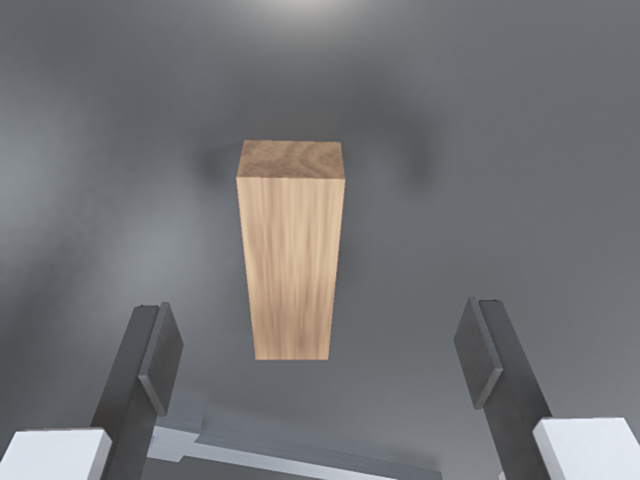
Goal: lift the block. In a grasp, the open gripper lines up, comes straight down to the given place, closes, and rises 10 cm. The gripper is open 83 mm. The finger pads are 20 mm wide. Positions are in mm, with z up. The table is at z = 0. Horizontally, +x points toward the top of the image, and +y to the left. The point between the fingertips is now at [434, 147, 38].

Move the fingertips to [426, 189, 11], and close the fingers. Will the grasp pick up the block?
No

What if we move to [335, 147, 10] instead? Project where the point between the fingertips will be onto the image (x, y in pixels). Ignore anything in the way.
[318, 397]

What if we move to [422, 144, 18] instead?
[329, 295]
